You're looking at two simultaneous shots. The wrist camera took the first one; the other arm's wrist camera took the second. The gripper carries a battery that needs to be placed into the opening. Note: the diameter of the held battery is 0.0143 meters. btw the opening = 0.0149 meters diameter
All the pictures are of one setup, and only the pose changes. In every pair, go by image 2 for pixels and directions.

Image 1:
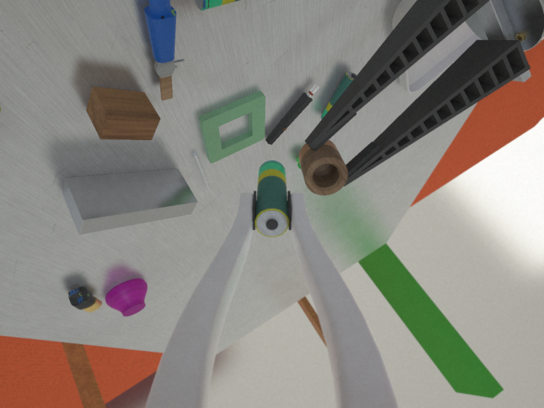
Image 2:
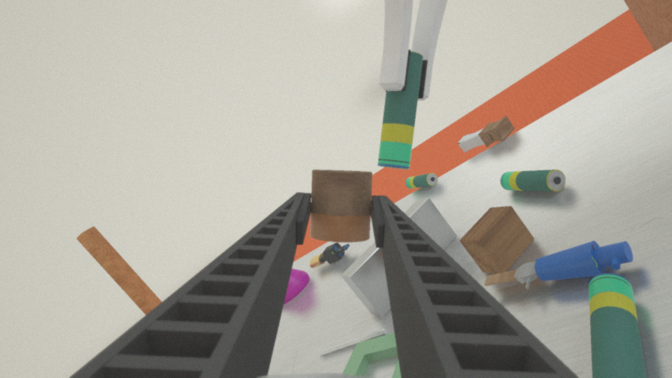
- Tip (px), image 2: [393, 167]
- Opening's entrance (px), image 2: [342, 170]
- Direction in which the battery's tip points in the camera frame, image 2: [-0.11, 0.99, 0.04]

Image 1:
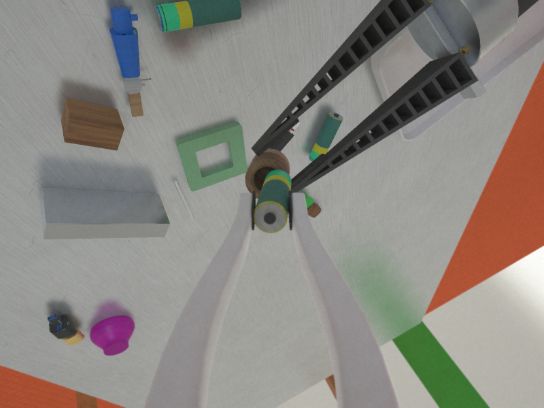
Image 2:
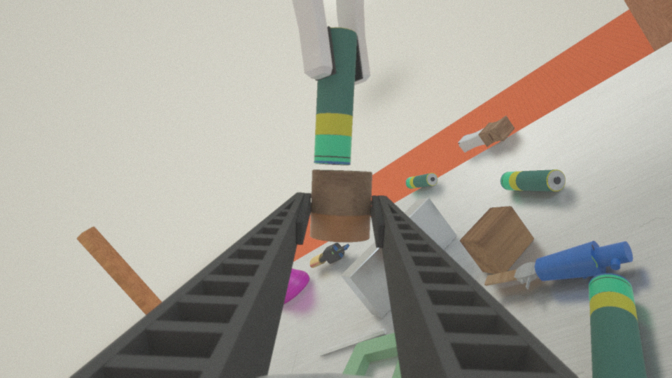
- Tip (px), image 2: [332, 164]
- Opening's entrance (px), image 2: [342, 170]
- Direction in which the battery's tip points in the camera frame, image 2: [-0.05, 1.00, 0.05]

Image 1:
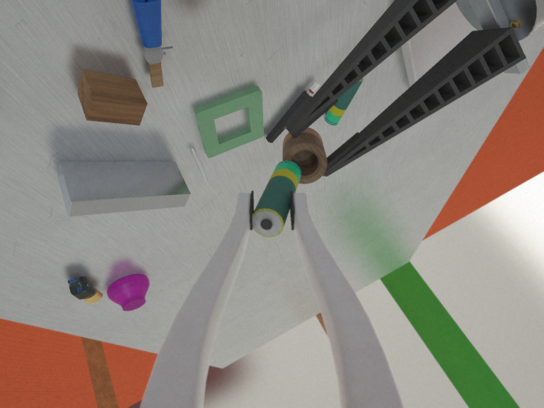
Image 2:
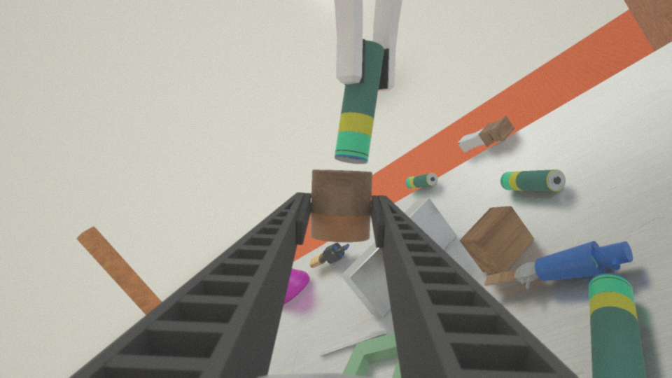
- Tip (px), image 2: [350, 161]
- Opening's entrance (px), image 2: [342, 170]
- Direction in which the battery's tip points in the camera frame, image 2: [-0.15, 0.99, -0.09]

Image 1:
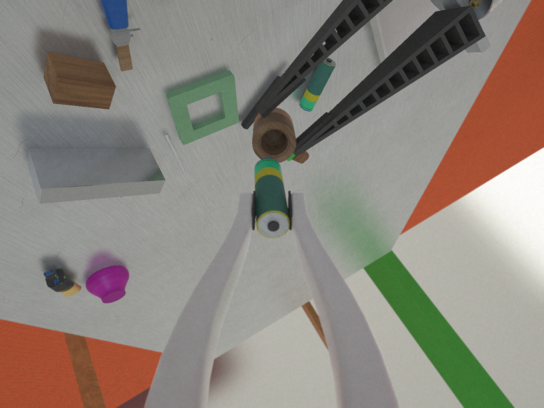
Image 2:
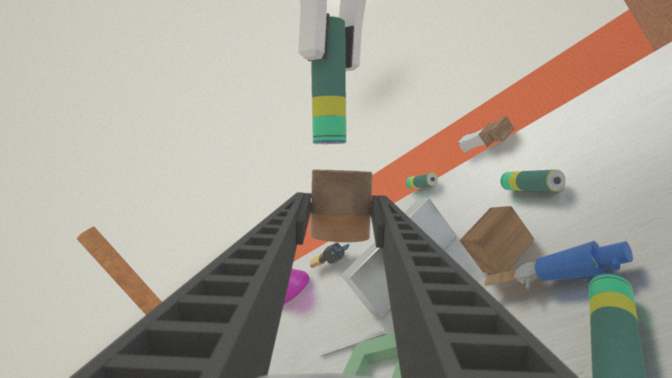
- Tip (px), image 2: [329, 143]
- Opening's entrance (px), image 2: [342, 170]
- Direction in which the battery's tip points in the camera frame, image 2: [0.02, 1.00, 0.07]

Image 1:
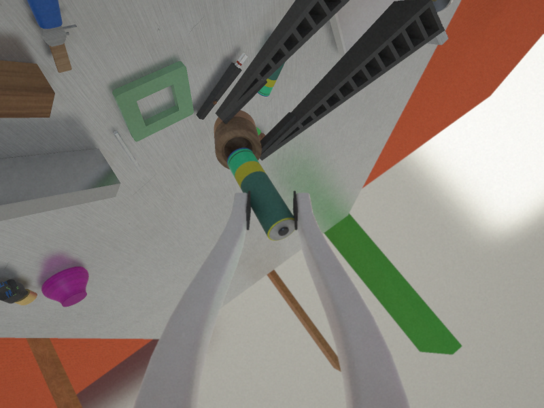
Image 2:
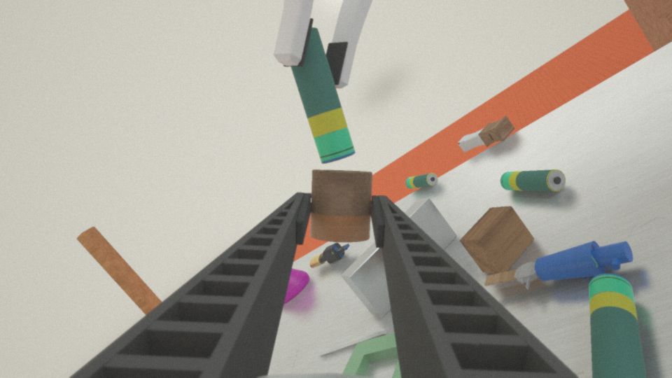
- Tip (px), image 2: [338, 158]
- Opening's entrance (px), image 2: [342, 170]
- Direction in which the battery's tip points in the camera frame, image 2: [0.30, 0.94, 0.14]
